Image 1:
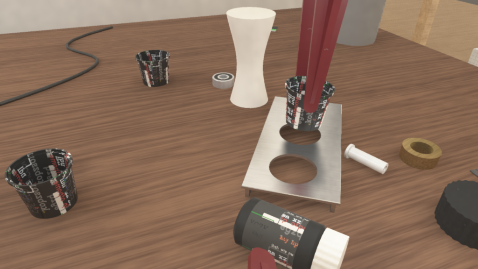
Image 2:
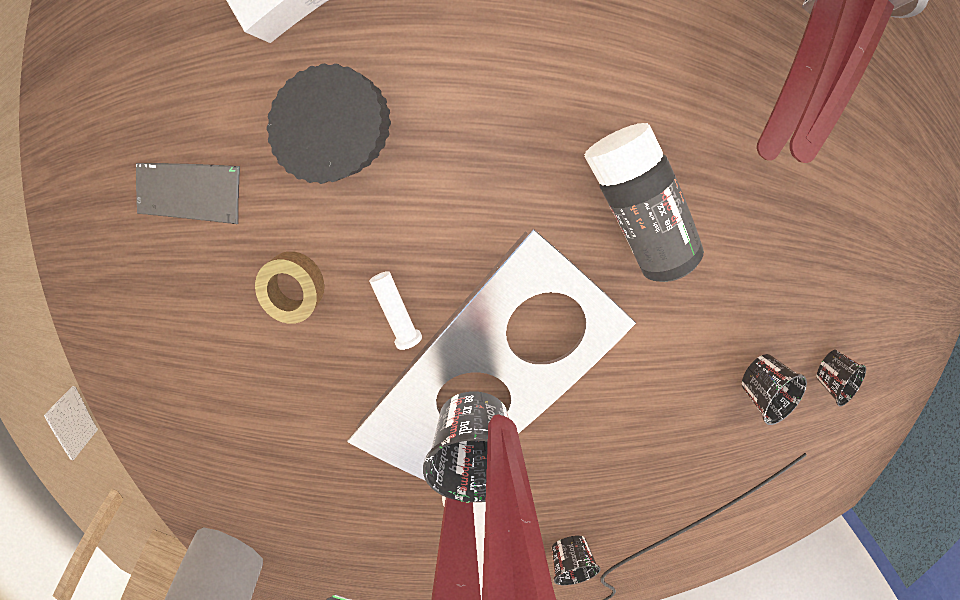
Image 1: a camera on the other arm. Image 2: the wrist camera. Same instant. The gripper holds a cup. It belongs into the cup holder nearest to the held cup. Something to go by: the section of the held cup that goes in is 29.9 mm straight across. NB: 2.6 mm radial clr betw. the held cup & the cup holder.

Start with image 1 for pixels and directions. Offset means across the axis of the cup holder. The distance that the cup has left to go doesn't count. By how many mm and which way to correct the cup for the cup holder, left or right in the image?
1 mm left
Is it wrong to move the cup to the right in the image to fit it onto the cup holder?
Yes
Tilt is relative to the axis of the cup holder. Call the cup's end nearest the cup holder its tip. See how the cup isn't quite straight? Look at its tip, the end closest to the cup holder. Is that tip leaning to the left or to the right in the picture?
Left
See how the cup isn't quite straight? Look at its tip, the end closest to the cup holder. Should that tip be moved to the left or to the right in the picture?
Right
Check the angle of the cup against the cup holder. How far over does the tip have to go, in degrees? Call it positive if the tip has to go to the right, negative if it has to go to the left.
+3°
